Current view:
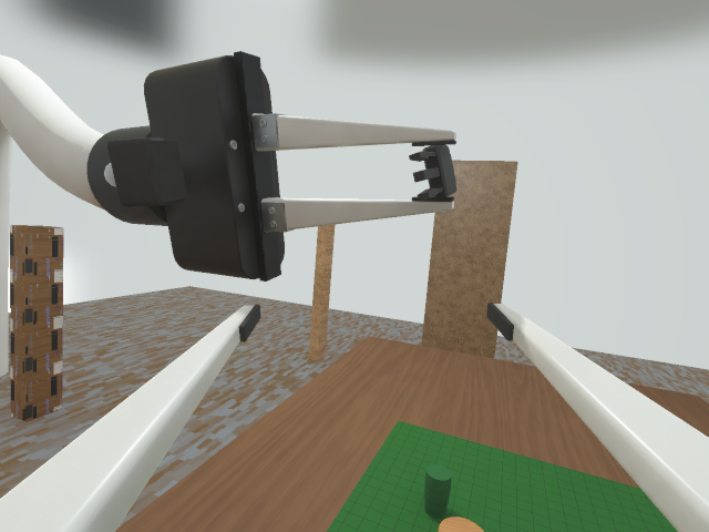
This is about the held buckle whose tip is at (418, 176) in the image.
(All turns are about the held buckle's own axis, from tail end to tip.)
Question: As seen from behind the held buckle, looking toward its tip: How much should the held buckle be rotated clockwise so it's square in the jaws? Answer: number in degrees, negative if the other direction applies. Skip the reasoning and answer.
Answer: -13

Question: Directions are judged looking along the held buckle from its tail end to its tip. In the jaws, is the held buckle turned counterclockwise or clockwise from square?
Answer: clockwise

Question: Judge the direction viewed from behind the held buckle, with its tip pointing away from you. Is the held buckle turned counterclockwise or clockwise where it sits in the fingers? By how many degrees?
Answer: 13° clockwise

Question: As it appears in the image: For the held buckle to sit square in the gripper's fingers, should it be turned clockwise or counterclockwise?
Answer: clockwise
